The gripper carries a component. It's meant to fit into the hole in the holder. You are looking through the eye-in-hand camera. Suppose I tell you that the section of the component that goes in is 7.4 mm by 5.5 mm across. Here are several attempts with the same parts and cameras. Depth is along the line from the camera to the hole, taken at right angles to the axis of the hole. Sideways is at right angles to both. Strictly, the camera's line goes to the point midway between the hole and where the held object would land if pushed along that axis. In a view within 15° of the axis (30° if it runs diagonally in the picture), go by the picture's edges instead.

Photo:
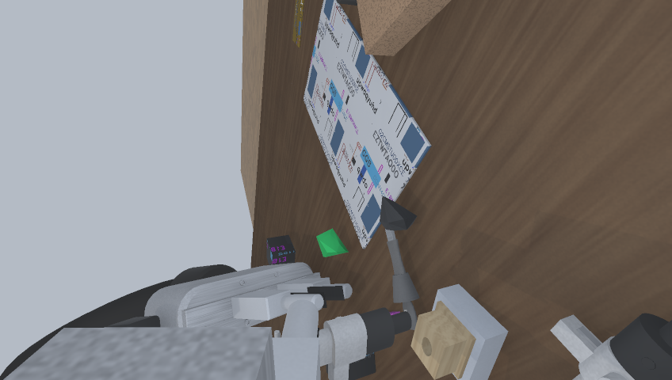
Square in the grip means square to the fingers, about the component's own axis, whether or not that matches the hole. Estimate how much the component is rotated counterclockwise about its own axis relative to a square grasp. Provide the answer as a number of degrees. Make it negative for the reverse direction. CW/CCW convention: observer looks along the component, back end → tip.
-2.6
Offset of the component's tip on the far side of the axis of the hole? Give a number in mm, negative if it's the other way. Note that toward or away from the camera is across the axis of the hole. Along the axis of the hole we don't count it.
-7.0
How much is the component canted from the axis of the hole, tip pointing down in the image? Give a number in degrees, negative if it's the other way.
-0.7
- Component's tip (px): (407, 320)
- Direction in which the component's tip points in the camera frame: [0.92, -0.11, 0.38]
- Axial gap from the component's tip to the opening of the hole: 7.7 mm

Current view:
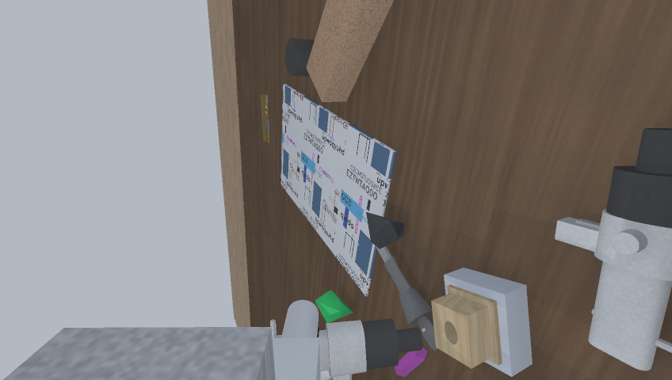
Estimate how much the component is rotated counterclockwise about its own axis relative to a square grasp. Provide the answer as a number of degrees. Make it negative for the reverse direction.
16.0
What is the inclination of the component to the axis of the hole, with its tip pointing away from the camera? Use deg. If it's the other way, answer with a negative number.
-14.3
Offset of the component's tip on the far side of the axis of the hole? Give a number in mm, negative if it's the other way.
4.4
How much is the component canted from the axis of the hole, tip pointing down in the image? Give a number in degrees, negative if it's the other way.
15.2
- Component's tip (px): (419, 338)
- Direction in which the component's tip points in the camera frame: [0.99, -0.06, 0.12]
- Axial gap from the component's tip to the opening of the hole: 9.1 mm

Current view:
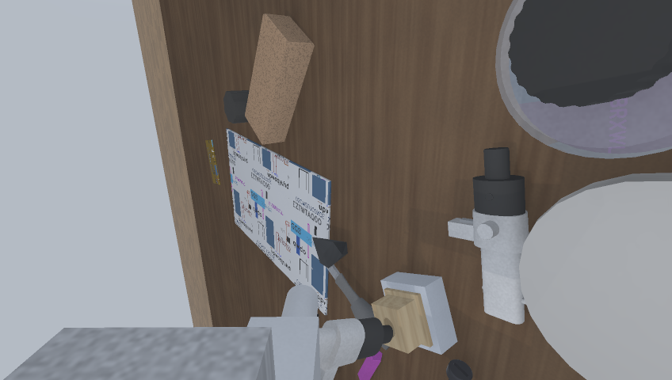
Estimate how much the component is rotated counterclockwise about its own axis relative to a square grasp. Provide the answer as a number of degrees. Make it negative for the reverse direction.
-6.5
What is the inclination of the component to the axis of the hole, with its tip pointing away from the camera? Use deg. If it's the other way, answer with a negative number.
17.0
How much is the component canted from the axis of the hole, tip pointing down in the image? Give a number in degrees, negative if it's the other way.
13.7
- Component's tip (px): (387, 333)
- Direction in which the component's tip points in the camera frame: [0.75, 0.16, 0.64]
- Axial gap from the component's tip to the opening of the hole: 1.4 mm

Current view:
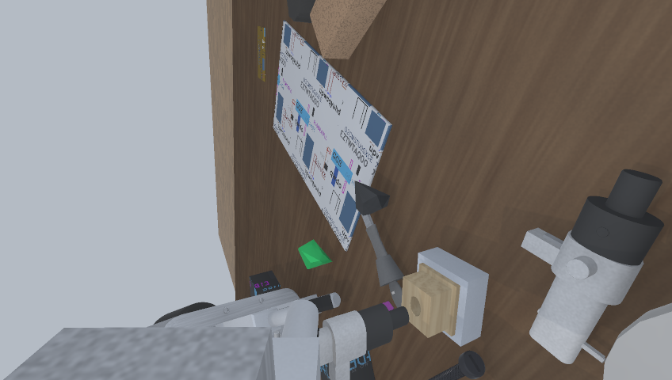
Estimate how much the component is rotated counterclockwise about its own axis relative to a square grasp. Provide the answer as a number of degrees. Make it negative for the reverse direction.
0.0
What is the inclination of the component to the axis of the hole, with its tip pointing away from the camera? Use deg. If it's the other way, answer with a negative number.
-2.0
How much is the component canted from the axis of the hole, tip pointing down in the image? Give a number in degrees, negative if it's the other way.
0.9
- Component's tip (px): (404, 315)
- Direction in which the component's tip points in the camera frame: [0.90, -0.15, 0.42]
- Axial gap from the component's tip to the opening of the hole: 5.4 mm

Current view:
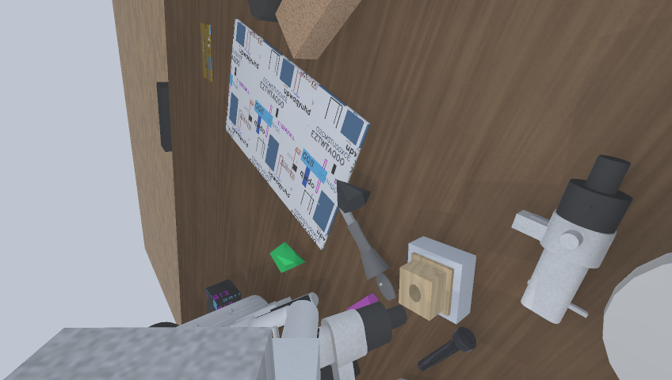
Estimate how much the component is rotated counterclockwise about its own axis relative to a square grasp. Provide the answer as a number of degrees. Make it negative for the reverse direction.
17.2
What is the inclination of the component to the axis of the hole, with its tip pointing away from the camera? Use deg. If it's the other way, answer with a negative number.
-7.0
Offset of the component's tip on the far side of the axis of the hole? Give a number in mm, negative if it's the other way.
-0.7
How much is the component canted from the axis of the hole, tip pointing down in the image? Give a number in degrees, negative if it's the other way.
9.7
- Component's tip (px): (402, 314)
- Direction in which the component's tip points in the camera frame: [0.88, -0.14, 0.45]
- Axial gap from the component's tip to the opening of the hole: 11.8 mm

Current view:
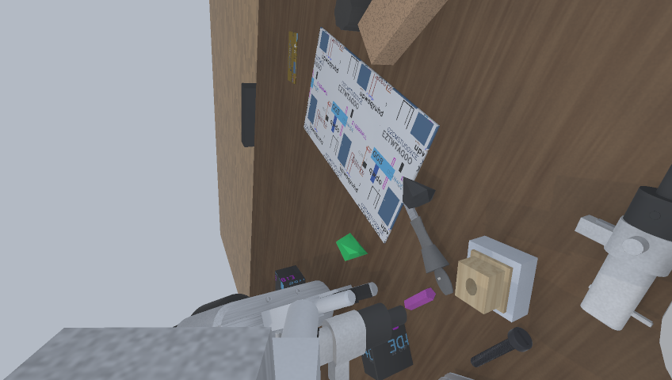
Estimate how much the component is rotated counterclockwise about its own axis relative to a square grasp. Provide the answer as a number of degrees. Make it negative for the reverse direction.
0.0
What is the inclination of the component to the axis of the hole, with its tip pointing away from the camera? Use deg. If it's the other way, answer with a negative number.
0.0
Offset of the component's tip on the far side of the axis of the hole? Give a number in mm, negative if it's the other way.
0.0
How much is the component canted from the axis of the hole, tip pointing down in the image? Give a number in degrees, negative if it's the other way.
0.0
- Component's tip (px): (402, 314)
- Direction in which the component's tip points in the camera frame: [0.88, -0.14, 0.45]
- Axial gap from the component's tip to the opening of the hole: 37.2 mm

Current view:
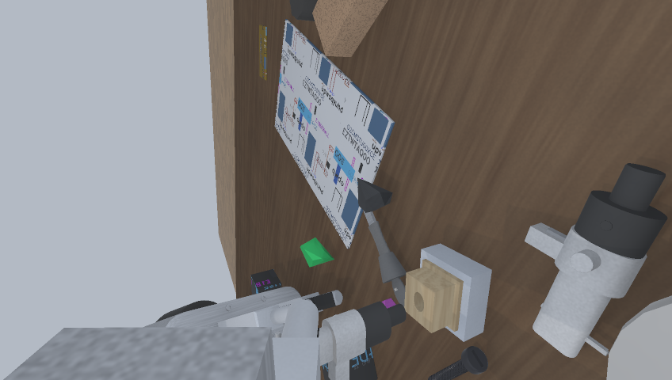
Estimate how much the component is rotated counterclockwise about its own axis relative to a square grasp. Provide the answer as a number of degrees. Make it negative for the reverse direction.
0.0
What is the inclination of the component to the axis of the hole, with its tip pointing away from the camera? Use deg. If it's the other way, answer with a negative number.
0.3
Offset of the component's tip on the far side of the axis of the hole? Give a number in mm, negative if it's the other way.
2.9
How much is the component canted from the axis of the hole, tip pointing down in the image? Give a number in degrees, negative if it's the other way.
-1.0
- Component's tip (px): (401, 312)
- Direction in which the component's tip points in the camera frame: [0.87, -0.16, 0.46]
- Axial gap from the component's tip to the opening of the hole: 7.0 mm
